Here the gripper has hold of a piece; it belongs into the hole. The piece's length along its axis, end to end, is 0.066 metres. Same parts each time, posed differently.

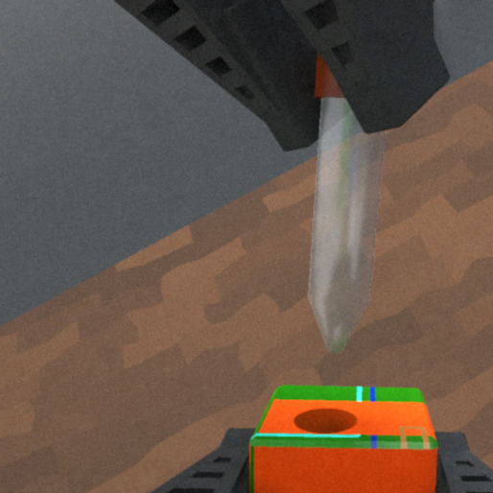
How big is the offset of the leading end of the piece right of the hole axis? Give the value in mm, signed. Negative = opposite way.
1.7
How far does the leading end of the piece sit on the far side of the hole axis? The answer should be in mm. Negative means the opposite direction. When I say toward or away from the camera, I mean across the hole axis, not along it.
1.6
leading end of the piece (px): (334, 350)
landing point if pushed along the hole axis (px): (333, 417)

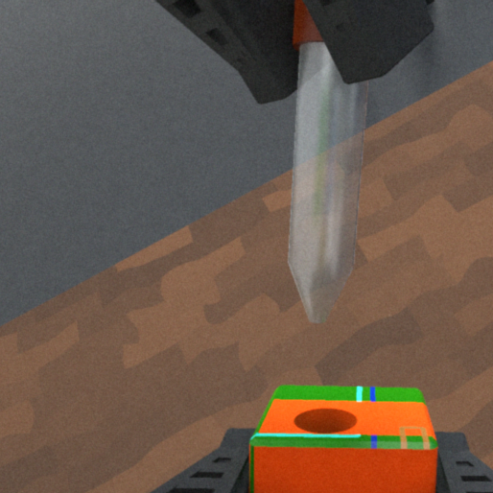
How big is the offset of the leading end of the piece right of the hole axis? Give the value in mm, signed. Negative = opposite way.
-2.4
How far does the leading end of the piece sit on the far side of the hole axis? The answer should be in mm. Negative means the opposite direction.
-5.4
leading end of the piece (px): (317, 321)
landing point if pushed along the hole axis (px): (315, 429)

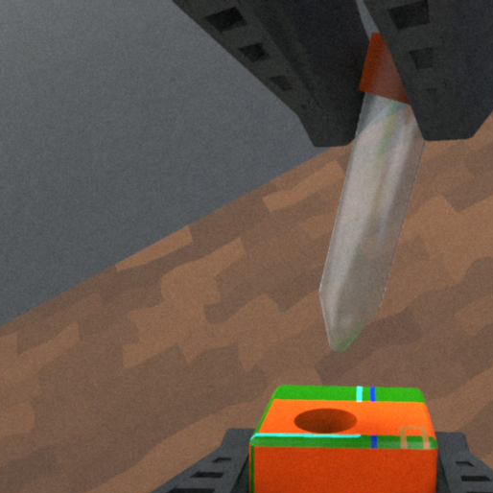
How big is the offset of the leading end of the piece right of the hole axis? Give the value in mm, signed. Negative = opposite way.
2.2
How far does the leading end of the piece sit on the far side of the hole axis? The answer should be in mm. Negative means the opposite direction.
-0.7
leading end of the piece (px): (337, 348)
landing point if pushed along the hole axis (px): (335, 421)

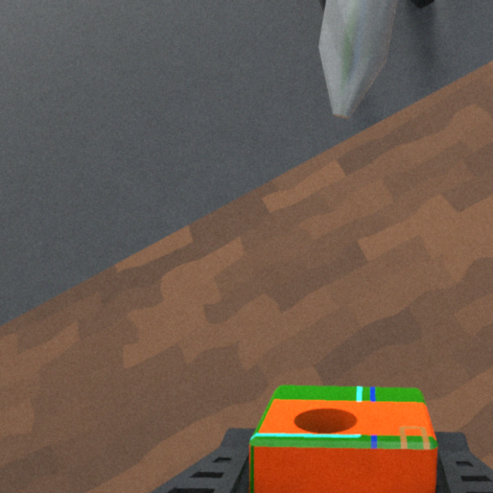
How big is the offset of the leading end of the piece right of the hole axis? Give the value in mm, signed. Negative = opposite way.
1.7
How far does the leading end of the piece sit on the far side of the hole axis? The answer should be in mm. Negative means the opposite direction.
-4.2
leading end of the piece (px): (341, 116)
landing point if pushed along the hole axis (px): (333, 427)

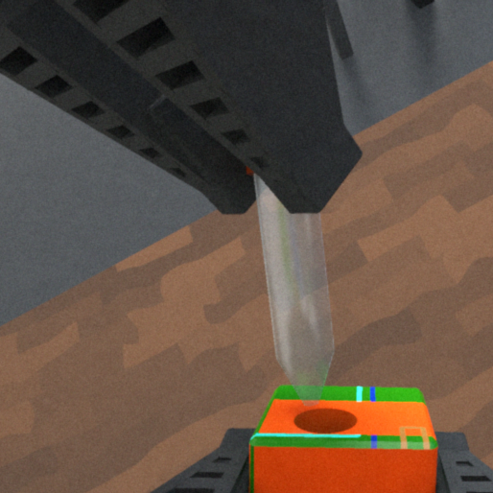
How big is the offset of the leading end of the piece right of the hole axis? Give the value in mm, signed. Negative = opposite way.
-3.5
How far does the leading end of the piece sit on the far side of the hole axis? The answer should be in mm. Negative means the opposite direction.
5.4
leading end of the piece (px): (311, 403)
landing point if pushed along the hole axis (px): (311, 411)

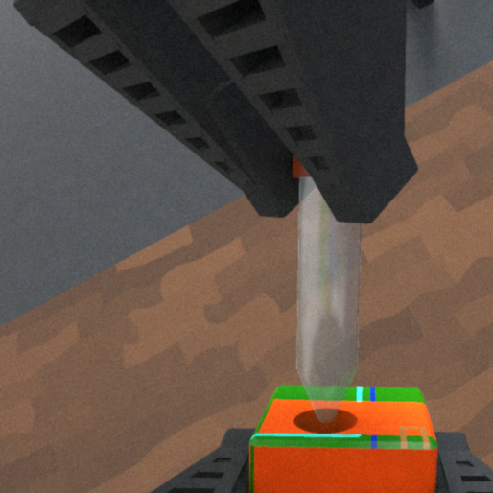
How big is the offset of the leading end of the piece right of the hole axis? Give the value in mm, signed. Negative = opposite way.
0.0
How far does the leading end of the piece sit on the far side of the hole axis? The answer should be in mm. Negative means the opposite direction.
0.0
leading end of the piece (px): (325, 419)
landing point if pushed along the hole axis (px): (325, 420)

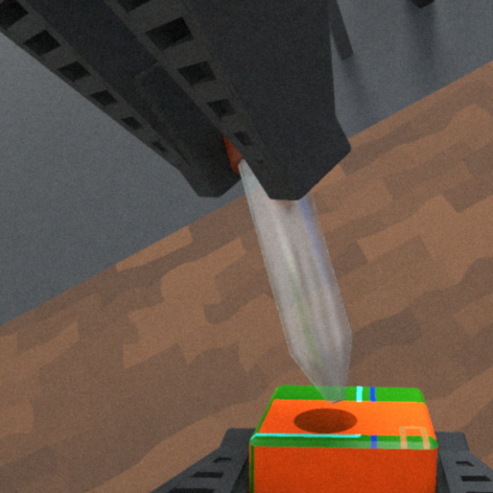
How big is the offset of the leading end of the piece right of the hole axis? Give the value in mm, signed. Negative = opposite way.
2.5
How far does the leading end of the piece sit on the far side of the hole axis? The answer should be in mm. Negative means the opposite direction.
-9.6
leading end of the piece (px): (337, 401)
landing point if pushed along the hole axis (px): (336, 437)

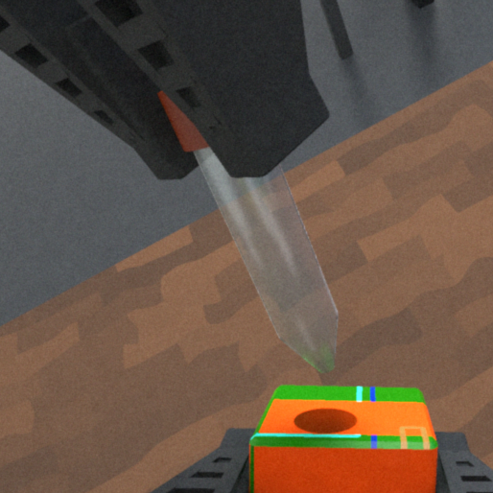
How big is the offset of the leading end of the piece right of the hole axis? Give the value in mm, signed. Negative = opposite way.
0.0
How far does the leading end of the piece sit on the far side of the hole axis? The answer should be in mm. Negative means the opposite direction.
0.0
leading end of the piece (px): (327, 368)
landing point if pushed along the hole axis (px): (325, 420)
